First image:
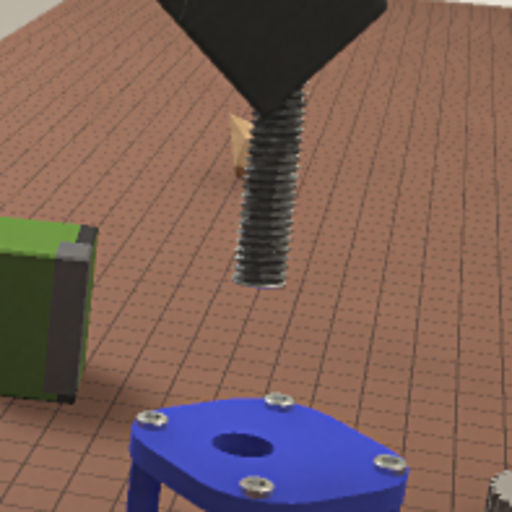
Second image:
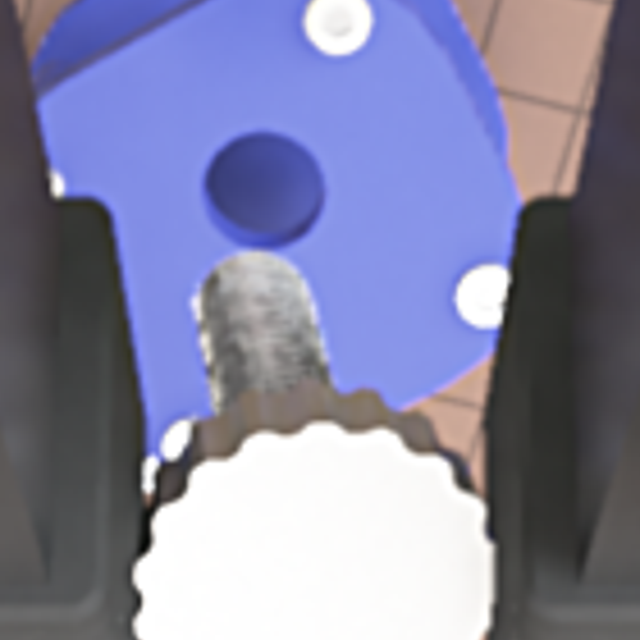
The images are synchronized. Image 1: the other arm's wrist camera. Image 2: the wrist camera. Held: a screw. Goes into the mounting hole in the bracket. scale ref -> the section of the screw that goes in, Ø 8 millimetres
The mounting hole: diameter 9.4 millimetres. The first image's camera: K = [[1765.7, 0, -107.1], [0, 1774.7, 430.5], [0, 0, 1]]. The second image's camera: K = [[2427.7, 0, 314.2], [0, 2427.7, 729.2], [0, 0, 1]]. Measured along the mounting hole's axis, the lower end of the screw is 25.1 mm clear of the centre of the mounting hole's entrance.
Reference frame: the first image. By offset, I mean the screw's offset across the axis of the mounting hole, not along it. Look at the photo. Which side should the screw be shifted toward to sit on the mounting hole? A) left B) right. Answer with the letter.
B

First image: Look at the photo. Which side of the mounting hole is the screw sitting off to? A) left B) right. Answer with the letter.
A

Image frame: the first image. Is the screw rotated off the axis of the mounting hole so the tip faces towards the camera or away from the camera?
towards

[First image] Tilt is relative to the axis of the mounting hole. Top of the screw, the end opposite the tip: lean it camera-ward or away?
Camera-ward

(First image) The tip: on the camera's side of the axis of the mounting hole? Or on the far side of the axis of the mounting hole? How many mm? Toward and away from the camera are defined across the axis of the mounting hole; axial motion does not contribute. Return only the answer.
0 mm
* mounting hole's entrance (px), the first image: (243, 444)
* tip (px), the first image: (259, 283)
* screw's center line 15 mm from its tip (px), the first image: (270, 178)
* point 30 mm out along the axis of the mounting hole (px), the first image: (269, 250)
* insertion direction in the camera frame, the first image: [-0.05, 0.92, 0.38]
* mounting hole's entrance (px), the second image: (263, 191)
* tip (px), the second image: (251, 305)
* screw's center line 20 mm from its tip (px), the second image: (281, 429)
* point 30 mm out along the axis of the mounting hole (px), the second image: (255, 347)
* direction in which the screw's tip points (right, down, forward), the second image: [-0.11, -0.52, 0.85]
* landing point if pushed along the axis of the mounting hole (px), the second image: (259, 180)
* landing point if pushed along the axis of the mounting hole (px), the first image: (237, 445)
